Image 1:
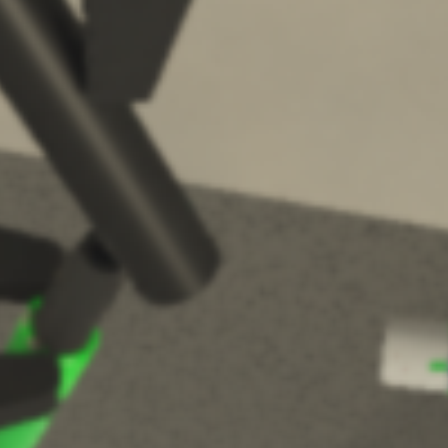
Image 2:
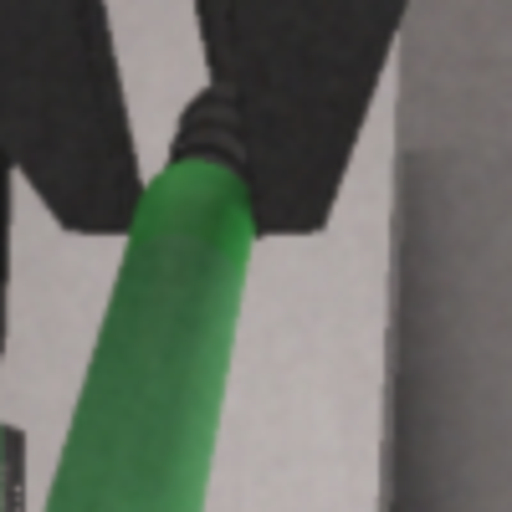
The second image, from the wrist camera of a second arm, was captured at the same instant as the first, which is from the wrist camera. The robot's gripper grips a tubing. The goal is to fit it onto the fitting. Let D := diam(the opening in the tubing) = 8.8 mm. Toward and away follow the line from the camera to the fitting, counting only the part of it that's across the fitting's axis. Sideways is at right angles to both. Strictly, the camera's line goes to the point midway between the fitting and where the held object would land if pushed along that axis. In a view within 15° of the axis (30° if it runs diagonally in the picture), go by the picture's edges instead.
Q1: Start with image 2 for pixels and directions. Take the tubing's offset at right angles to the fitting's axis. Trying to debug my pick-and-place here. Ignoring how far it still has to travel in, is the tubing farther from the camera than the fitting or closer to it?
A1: Farther
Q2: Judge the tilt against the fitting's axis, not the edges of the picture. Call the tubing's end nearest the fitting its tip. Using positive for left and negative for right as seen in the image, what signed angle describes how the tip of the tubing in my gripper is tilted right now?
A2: -21.6°
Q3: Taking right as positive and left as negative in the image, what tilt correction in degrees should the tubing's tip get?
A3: -21.6°
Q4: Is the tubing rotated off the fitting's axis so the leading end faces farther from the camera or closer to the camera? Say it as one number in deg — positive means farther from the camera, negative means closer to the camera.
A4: 41.0
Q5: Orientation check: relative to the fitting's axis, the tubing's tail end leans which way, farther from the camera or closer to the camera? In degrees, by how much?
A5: Closer, 41.0 degrees
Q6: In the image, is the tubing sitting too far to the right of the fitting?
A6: Yes
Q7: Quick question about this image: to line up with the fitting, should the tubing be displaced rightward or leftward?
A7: It should be displaced leftward.
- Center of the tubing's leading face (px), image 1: [179, 271]
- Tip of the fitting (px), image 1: [106, 250]
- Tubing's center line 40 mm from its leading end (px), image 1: [19, 23]
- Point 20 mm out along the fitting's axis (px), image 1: [157, 163]
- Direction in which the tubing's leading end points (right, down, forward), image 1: [0.41, 0.70, 0.59]
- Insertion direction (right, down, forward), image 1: [-0.33, 0.56, 0.76]
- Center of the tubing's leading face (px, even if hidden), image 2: [276, 153]
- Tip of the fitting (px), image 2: [223, 112]
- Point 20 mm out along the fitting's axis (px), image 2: [242, 34]
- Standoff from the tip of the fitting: 5.7 mm
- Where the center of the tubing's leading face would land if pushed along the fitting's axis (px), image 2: [272, 178]
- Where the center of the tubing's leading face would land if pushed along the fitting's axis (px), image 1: [164, 293]
